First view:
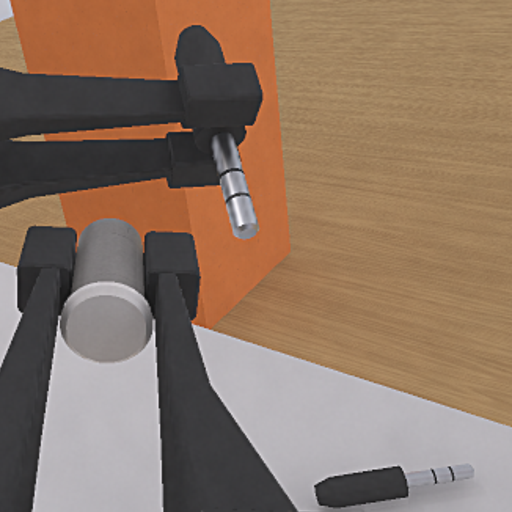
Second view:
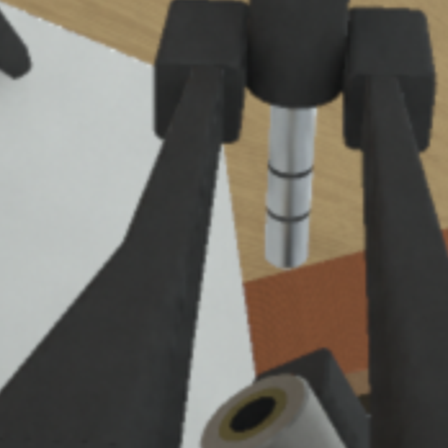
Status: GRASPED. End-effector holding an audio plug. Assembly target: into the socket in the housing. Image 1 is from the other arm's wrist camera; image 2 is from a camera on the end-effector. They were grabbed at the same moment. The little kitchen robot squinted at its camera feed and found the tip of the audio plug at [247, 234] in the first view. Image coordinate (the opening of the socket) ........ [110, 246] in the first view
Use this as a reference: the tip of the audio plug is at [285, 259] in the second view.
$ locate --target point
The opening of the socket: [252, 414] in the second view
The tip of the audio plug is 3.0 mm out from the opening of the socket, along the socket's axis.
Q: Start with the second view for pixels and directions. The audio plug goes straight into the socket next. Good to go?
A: Not yet. Swing the audio plug's tail end 24° left and 21° farther from the camera, pivoting on its leading end. Move the audio plug 14.2 mm left and 29.5 mm closer to the camera. Then guide it straight in.
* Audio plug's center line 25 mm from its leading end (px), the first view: [225, 152]
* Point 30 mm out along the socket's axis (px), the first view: [112, 196]
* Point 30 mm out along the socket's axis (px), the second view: [134, 216]
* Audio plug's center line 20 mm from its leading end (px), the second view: [291, 145]
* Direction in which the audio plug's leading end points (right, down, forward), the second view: [-0.05, 0.88, 0.47]
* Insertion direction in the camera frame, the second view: [0.45, 0.85, 0.26]
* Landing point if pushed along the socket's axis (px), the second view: [295, 275]
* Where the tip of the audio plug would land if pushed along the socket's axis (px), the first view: [249, 239]
